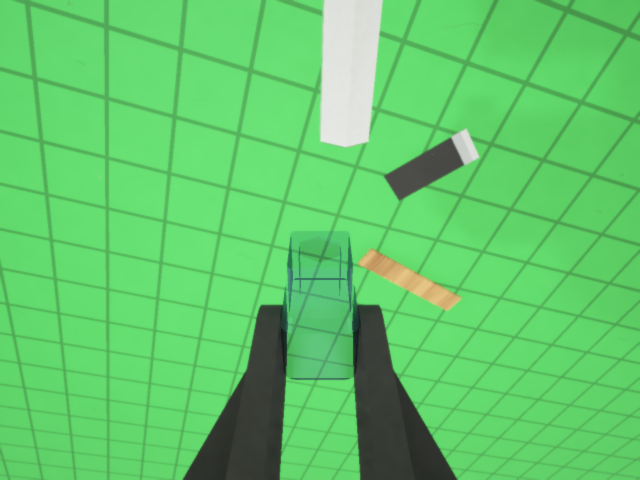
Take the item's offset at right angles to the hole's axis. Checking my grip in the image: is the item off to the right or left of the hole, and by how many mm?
Right, 3.1 mm

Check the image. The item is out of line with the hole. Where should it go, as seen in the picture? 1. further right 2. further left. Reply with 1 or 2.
2

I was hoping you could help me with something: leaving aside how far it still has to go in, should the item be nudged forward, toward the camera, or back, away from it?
forward

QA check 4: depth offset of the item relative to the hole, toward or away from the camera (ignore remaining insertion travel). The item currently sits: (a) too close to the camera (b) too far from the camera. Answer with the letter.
b

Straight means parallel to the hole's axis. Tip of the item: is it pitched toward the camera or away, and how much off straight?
Away, 5°
